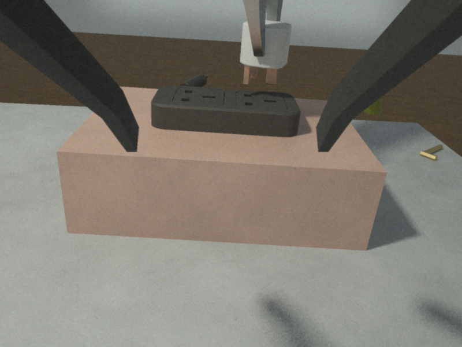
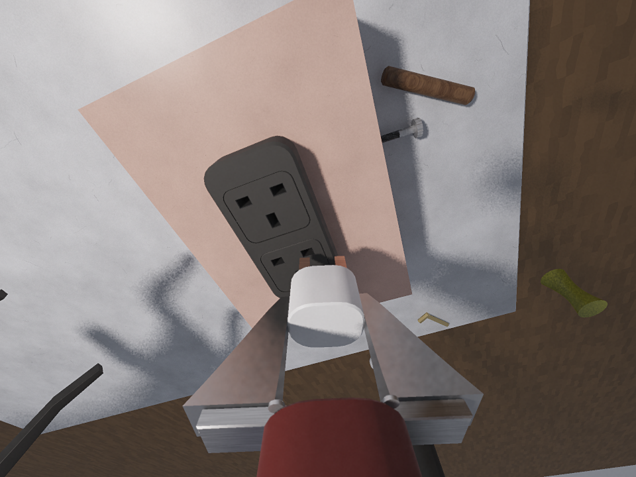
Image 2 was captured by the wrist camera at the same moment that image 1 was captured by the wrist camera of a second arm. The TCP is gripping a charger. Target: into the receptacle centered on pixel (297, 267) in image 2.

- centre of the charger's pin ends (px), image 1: [261, 82]
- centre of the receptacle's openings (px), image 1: [260, 100]
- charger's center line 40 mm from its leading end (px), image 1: [267, 30]
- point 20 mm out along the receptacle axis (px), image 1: [263, 74]
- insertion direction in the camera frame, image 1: [-0.07, 0.89, 0.45]
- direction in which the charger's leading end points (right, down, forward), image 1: [-0.07, 0.89, 0.45]
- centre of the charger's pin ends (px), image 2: [322, 270]
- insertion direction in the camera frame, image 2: [-0.02, -0.55, 0.84]
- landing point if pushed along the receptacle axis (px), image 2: [321, 261]
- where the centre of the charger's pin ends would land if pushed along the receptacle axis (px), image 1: [260, 93]
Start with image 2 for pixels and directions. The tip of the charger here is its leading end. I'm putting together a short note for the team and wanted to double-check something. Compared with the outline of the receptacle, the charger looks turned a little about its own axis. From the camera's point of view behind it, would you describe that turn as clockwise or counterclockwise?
Clockwise
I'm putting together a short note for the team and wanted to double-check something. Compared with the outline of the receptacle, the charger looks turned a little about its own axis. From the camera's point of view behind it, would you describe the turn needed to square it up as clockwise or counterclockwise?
Counterclockwise
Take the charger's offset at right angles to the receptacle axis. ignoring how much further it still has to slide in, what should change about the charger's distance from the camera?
make it farther
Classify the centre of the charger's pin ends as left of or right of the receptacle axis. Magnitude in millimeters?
right, 17 mm
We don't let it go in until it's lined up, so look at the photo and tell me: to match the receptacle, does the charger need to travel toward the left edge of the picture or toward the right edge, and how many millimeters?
Toward the left edge, 17 mm
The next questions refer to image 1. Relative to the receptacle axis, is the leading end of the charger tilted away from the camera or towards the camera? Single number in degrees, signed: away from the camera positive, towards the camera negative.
0
